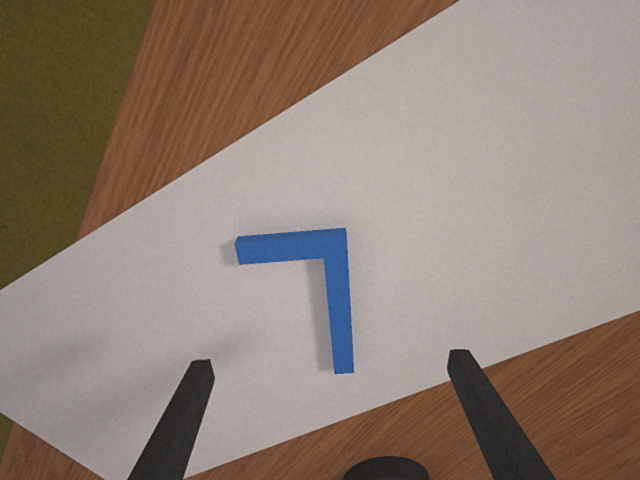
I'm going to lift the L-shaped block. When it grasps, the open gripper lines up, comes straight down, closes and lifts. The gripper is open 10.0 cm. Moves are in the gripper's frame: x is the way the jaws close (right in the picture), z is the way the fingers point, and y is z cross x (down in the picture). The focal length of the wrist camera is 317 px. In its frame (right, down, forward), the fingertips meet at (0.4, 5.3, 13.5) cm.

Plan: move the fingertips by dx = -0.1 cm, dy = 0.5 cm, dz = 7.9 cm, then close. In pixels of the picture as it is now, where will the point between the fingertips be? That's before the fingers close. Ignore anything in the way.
(324, 274)

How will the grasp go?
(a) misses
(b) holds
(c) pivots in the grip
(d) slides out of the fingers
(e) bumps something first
b
